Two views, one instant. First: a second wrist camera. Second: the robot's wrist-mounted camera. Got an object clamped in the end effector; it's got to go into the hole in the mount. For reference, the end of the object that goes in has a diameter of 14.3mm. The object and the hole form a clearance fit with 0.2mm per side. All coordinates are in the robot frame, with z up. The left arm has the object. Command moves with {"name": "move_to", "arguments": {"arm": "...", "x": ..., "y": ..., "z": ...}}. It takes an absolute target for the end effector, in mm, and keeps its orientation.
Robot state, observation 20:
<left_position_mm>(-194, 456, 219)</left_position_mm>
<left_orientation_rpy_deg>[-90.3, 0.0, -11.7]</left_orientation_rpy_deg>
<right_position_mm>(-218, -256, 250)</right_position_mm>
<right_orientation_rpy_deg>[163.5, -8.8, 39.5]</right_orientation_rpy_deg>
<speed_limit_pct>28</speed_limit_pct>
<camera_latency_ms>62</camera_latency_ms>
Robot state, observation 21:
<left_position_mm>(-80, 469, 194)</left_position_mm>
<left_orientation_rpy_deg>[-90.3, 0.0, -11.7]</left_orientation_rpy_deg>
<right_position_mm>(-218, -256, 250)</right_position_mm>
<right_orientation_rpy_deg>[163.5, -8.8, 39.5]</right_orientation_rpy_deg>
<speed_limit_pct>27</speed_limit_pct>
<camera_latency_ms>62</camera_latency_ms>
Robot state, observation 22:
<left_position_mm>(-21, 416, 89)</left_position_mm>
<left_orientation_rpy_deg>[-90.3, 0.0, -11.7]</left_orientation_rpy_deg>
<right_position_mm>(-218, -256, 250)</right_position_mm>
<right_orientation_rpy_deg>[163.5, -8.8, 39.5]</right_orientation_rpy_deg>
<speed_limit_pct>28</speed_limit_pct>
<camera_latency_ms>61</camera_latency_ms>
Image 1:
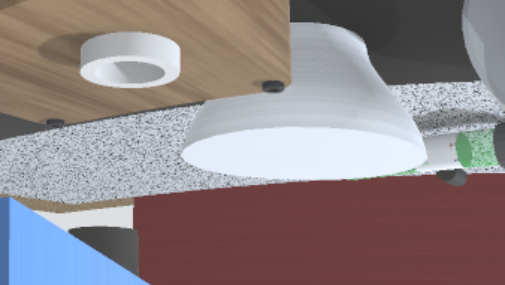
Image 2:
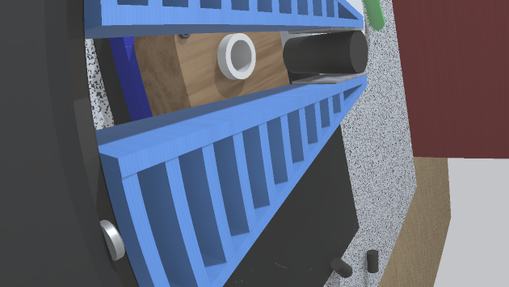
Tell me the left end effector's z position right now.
89
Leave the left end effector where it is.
{"name": "move_to", "arguments": {"arm": "left", "x": -21, "y": 416, "z": 89}}
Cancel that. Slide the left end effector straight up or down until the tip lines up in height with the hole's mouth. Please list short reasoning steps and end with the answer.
Now at (-21, 416, 89)
Move by (0, 0, -35)
x: -21 + 0 = -21
y: 416 + 0 = 416
z: 89 - 35 = 54
So: {"name": "move_to", "arguments": {"arm": "left", "x": -21, "y": 416, "z": 54}}
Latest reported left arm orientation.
[-90.3, 0.0, -11.7]
